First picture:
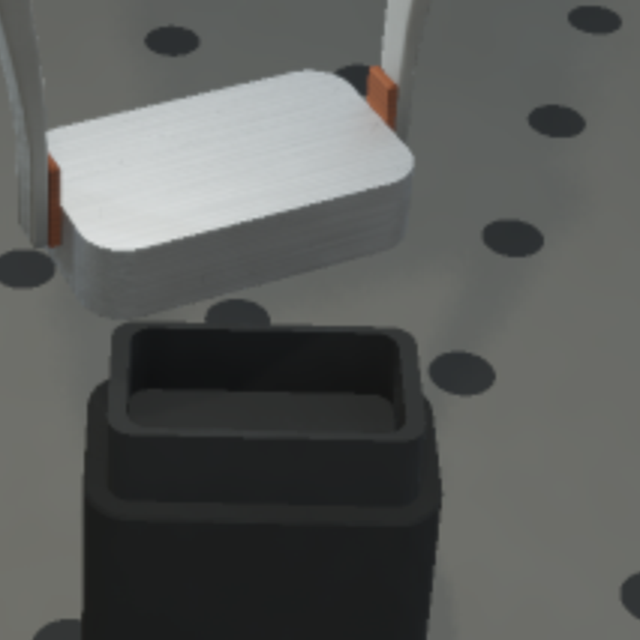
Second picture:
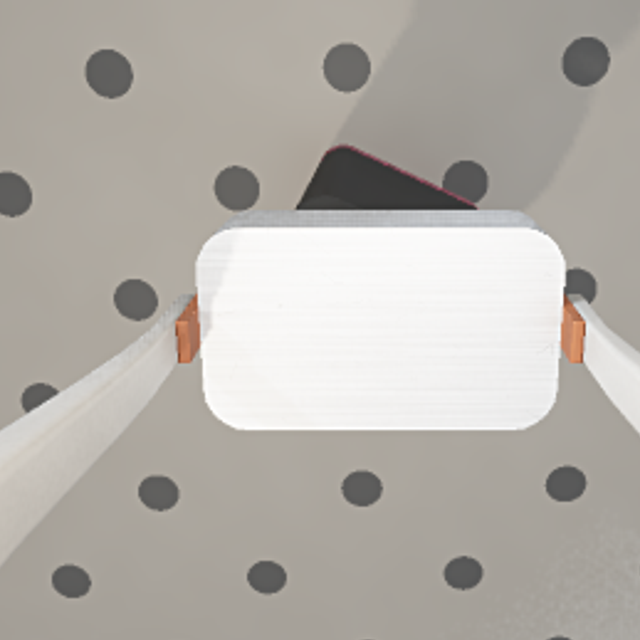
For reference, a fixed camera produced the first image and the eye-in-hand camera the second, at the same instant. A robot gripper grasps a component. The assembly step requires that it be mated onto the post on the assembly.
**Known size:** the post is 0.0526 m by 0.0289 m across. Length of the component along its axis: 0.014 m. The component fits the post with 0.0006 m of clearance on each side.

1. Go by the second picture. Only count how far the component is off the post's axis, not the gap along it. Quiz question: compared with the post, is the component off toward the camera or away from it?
Toward it
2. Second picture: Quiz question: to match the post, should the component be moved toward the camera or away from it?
Away from it
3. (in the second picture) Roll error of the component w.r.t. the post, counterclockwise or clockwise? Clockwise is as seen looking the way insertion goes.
Counterclockwise
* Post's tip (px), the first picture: (265, 379)
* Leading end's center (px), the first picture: (218, 224)
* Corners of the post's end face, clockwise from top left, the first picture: (112, 320), (415, 327), (428, 441), (106, 434)
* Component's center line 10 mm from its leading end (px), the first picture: (220, 176)
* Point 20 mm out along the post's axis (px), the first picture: (270, 286)
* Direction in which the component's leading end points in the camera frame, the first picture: [-0.03, 0.86, 0.52]
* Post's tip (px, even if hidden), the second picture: (394, 331)
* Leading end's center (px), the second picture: (380, 304)
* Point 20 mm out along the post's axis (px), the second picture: (396, 368)
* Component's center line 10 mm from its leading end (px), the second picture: (380, 323)
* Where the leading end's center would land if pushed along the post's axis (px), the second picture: (380, 268)
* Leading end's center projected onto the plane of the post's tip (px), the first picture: (214, 334)
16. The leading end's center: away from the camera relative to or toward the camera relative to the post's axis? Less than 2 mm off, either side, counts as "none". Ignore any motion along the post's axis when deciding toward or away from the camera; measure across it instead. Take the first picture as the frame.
Away
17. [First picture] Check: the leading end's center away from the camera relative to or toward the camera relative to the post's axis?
Away
